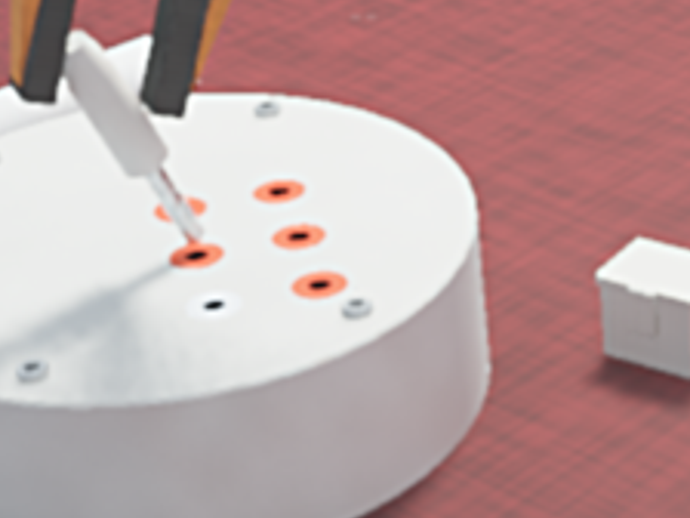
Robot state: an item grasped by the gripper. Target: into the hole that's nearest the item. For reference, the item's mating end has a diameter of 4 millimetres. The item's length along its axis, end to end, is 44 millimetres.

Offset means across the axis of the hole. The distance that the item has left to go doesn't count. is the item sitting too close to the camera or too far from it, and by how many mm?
too far from the camera, 2 mm
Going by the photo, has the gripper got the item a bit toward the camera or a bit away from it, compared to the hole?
A bit away from the camera, 2 mm.
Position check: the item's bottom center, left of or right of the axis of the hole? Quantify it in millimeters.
Right, 1 mm
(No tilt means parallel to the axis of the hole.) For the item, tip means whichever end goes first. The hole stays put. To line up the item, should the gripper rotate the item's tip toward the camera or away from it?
Rotate the tip 6° toward the camera.
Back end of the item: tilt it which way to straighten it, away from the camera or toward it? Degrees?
Away from the camera, 6°
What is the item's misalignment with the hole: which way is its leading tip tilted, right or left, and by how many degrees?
Right, 20 degrees
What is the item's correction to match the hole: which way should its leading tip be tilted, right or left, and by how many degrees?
Left, 20 degrees
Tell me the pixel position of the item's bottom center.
[197, 238]
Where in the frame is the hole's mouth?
[196, 255]
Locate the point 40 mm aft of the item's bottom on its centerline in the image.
[80, 60]
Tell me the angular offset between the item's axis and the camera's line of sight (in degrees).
59°
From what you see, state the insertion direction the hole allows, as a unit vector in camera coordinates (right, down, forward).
[0.04, 0.82, 0.57]
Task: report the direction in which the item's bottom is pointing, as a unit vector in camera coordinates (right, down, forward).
[0.36, 0.66, 0.66]
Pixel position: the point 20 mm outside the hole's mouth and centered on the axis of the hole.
[179, 152]
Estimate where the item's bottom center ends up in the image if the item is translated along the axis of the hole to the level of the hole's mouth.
[198, 249]
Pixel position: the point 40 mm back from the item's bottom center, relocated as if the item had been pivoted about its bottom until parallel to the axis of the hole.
[161, 25]
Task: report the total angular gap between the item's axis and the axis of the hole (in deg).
21°
